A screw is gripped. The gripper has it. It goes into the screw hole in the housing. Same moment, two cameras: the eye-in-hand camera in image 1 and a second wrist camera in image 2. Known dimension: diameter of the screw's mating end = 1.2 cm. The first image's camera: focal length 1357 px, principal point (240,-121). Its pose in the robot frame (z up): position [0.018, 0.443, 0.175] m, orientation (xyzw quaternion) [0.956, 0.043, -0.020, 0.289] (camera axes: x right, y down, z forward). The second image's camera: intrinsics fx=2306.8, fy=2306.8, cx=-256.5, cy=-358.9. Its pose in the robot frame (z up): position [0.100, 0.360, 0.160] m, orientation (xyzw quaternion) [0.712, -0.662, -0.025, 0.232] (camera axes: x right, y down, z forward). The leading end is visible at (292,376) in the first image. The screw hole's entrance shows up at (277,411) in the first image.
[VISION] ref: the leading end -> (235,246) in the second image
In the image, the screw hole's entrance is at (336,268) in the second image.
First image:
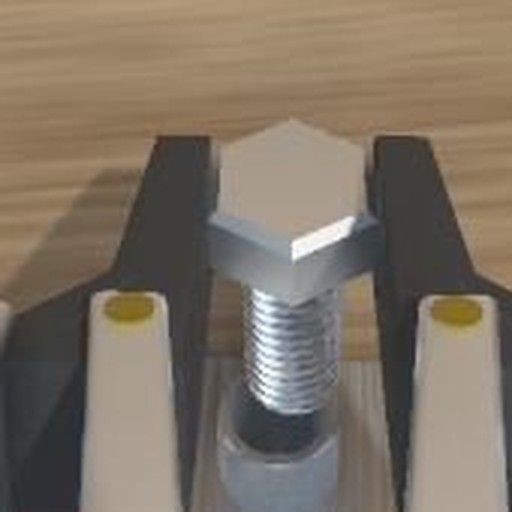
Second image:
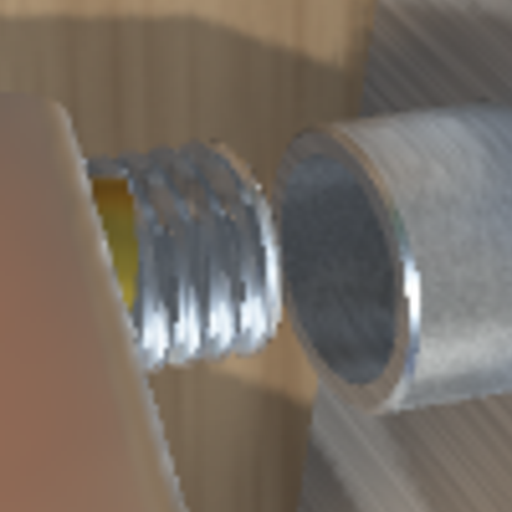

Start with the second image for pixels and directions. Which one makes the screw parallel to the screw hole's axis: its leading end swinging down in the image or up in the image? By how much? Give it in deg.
0°
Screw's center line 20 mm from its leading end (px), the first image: (292,269)
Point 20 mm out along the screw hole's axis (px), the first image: (276,308)
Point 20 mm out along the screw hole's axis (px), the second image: (4,320)
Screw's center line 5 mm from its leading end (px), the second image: (153,258)
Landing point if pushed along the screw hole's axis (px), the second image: (333,231)
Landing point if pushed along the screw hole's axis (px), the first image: (292,405)
